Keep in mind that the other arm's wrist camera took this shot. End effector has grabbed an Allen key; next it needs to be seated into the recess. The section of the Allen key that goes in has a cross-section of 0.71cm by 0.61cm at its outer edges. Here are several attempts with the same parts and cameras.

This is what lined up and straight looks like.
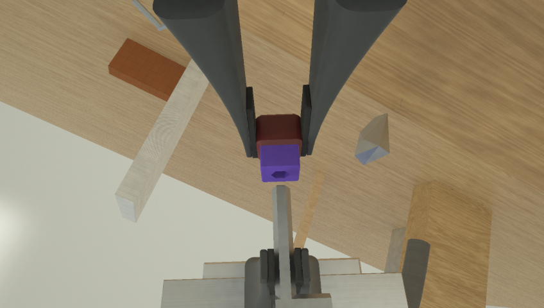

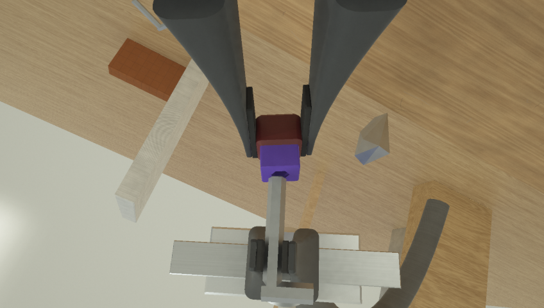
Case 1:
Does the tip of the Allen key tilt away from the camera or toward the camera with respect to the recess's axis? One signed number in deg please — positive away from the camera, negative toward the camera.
-9
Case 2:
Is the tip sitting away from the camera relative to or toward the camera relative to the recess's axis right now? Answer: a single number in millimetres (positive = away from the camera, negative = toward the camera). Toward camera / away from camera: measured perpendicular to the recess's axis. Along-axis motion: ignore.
+1.0
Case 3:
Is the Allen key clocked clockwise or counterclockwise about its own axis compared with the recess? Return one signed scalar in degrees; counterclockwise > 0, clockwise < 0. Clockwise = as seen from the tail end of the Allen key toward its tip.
+3
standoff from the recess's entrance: 0.7 mm

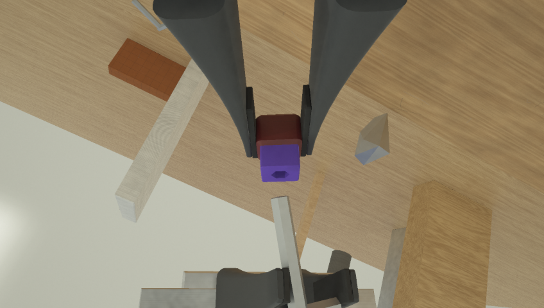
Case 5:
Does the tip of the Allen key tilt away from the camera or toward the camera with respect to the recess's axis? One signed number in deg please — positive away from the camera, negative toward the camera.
-19
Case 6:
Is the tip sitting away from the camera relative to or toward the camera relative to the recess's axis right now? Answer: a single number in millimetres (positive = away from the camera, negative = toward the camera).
-4.7
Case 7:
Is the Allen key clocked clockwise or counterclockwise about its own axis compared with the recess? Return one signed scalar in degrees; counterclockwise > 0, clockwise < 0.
-14
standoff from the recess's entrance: 11.1 mm

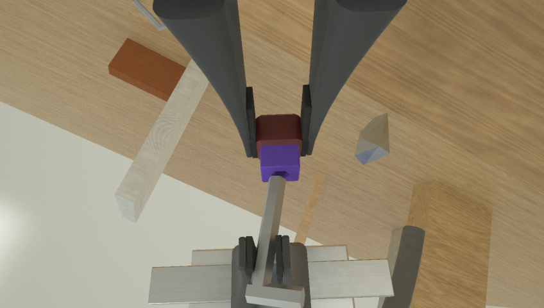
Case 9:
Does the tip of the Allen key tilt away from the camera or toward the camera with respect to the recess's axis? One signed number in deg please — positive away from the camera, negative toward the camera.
+1
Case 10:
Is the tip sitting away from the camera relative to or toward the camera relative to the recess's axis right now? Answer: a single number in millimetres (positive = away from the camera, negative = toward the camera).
-1.4
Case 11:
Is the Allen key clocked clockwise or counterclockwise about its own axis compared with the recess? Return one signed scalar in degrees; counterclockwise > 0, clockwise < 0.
+14
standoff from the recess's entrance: 2.2 mm

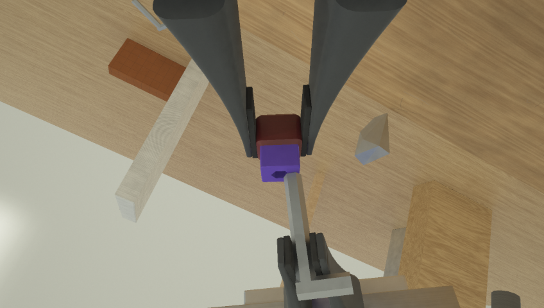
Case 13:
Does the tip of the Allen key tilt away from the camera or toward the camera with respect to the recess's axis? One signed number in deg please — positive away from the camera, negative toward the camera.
-1
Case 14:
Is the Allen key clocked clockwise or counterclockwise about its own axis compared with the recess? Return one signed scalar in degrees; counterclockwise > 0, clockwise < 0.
+11
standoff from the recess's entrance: 0.3 mm

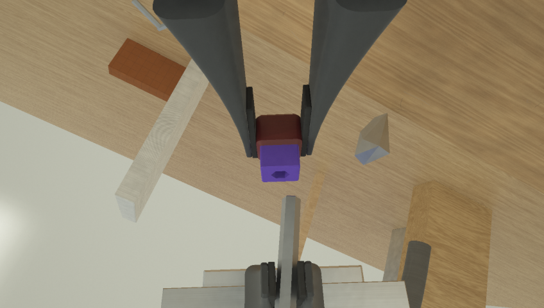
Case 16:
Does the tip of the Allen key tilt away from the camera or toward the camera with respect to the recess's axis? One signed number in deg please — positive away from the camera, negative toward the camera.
0
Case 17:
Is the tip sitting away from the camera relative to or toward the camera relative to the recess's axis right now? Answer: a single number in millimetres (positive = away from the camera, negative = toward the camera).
-0.6
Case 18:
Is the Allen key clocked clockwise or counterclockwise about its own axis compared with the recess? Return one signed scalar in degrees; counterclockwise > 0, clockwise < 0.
+6
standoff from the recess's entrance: 10.3 mm

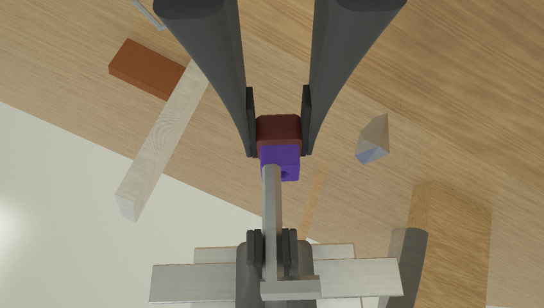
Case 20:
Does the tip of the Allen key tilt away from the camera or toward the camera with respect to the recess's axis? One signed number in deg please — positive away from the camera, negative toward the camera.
-2
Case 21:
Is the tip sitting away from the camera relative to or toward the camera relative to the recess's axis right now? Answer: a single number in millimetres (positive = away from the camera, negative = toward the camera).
-9.7
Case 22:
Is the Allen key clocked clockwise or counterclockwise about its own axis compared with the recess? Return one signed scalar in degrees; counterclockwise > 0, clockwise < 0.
+9
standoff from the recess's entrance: 1.1 mm

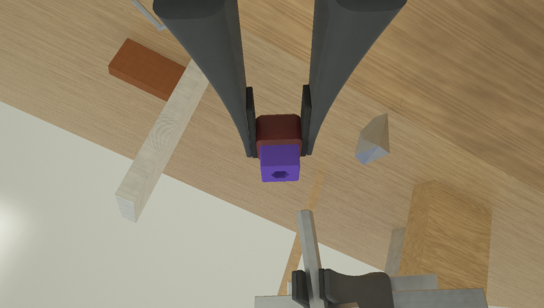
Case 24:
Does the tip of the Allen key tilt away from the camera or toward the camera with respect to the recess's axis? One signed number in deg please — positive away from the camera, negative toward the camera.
-4
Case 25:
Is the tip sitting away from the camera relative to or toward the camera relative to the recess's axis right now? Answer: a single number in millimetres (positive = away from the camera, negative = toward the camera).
+22.2
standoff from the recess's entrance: 8.0 mm
